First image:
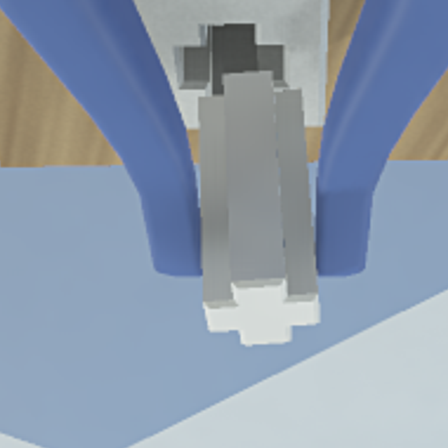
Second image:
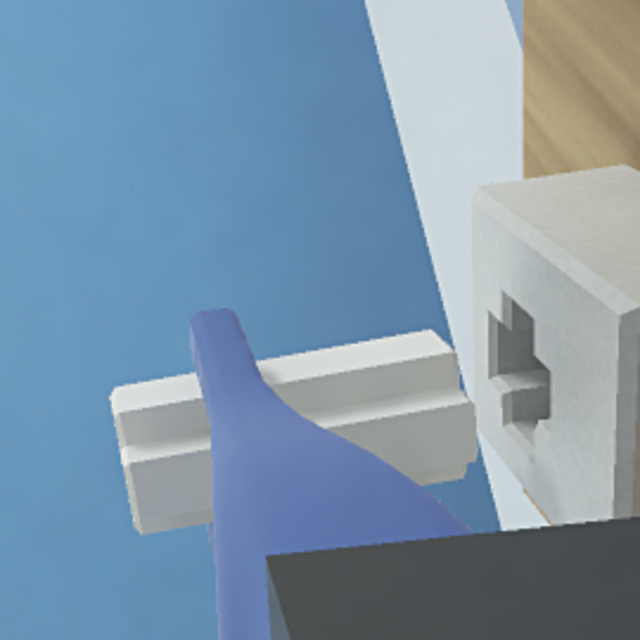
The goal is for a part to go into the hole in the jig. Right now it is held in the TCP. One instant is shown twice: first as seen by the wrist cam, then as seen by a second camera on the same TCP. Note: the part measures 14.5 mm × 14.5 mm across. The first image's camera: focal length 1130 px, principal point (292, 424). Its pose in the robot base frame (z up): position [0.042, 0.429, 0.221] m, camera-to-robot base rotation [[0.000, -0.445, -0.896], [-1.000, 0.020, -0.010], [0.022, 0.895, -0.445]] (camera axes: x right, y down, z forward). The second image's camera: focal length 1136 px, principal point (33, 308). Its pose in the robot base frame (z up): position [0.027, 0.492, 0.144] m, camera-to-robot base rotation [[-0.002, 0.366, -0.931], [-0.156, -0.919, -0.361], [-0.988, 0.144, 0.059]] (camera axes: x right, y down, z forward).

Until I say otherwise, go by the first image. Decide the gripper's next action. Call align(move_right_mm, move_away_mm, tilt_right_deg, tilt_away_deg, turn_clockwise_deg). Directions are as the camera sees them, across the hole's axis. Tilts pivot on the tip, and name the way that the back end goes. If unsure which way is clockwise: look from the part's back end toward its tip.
align(-2.7, -1.0, -2, 1, 3)

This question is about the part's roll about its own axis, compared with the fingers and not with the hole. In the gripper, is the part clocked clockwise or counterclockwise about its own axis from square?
Counterclockwise

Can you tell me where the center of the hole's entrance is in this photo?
(232, 67)

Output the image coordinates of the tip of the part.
(251, 106)

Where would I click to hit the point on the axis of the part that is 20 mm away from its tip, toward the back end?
(257, 218)

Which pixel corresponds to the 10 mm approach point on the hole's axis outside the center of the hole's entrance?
(232, 121)

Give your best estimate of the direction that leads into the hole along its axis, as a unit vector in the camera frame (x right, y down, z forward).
[-0.02, -0.90, 0.44]

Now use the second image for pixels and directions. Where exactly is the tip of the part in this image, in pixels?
(453, 402)

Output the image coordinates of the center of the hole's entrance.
(517, 376)

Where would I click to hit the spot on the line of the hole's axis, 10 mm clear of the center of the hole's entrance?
(420, 389)

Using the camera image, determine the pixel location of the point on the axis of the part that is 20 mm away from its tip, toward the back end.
(266, 435)

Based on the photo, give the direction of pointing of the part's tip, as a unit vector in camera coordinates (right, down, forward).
[0.98, -0.18, -0.05]

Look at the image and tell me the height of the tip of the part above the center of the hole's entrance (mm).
6.3

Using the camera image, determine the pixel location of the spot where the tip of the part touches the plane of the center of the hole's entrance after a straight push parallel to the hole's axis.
(513, 394)

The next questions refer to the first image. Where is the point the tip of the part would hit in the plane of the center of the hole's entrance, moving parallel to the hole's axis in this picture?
(251, 72)
